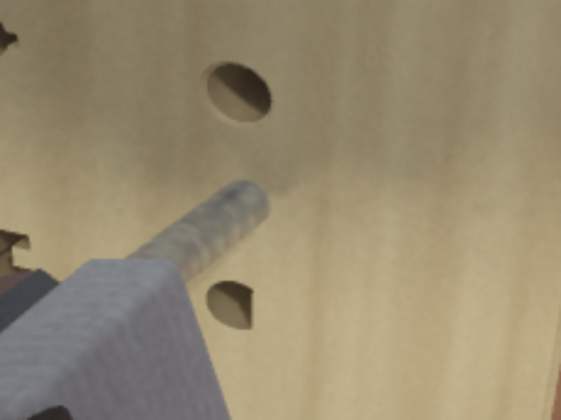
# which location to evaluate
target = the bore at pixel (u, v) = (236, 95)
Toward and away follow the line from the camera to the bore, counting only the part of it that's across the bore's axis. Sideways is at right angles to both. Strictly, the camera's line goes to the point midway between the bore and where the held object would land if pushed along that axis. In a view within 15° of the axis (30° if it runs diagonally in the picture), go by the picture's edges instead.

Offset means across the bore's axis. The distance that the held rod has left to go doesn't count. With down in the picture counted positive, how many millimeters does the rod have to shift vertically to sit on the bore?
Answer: -7.5 mm

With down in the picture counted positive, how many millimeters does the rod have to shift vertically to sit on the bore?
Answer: -7.5 mm

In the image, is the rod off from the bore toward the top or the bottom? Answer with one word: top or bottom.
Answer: bottom

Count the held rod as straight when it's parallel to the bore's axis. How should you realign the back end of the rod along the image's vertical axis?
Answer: Tilt it down

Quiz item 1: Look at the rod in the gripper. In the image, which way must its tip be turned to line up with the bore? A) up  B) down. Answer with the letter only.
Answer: A

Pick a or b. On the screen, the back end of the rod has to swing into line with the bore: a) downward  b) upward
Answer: a

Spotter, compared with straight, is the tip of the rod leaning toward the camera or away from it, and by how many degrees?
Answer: Toward the camera, 6°

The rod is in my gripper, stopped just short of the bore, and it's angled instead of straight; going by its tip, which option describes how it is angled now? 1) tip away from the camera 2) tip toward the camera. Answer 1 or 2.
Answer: 2
